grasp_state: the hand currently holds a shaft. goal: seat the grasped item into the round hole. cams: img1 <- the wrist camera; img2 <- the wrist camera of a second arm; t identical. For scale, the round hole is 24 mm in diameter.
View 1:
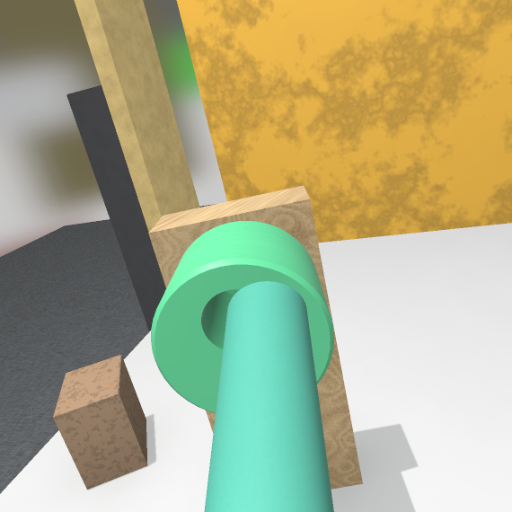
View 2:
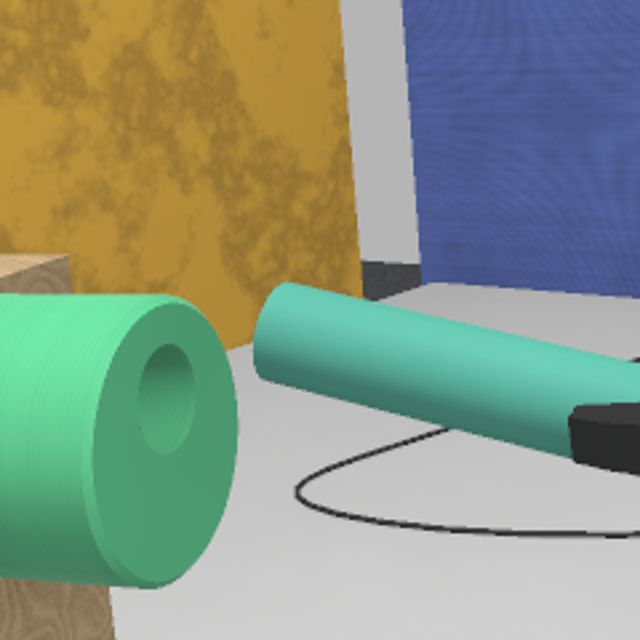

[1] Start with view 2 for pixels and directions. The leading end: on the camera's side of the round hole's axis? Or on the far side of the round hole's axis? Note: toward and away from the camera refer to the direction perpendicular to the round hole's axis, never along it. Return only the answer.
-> far side
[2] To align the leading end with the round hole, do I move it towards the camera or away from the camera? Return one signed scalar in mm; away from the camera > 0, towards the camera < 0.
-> -9.0
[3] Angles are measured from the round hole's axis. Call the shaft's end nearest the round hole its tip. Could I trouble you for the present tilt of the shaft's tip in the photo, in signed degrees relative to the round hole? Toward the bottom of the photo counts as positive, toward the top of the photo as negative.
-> -11.6°
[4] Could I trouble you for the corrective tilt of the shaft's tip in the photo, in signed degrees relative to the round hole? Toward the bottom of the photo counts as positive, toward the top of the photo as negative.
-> +11.6°
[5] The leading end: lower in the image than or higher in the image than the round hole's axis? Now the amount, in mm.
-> higher, 15.2 mm
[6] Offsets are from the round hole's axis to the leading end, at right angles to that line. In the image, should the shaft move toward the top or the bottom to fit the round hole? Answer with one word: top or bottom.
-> bottom
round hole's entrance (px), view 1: [236, 321]
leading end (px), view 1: [267, 313]
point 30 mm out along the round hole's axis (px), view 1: [230, 377]
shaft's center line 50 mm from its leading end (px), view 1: [269, 497]
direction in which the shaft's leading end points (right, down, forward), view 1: [-0.01, -0.51, 0.86]
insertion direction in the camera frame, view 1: [-0.02, -0.33, 0.95]
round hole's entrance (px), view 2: [167, 398]
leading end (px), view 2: [278, 331]
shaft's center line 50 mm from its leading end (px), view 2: [490, 383]
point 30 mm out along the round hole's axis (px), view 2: [293, 403]
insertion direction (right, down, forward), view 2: [-0.95, -0.01, 0.30]
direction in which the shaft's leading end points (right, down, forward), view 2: [-0.93, -0.21, 0.30]
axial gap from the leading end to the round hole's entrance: 21.4 mm
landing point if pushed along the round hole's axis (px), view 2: [191, 330]
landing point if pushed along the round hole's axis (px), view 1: [266, 281]
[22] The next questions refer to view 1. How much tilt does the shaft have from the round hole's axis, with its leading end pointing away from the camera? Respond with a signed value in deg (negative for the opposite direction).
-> -11.6
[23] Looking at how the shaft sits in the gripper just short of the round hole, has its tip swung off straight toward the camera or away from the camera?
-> Its tip has swung 11.6° toward the camera.
